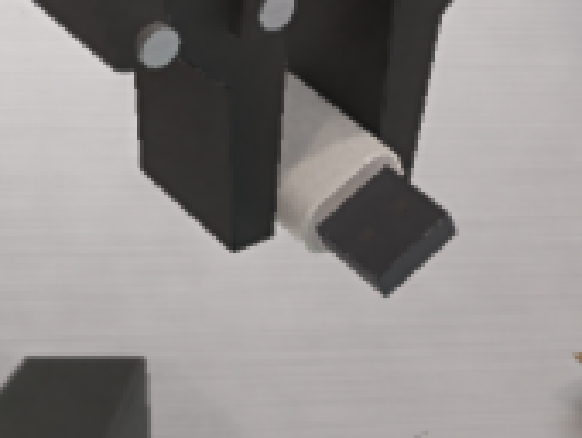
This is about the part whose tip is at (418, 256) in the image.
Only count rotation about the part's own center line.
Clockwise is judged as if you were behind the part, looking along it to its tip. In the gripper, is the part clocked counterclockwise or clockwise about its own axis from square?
clockwise

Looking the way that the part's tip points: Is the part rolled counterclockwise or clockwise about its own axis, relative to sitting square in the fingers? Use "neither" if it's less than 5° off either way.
clockwise
